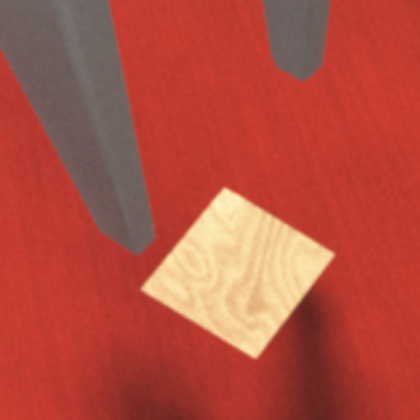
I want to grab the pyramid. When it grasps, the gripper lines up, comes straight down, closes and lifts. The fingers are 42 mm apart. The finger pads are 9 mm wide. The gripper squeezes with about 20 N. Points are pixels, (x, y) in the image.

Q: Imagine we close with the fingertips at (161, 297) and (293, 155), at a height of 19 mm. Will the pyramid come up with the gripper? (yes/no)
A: yes
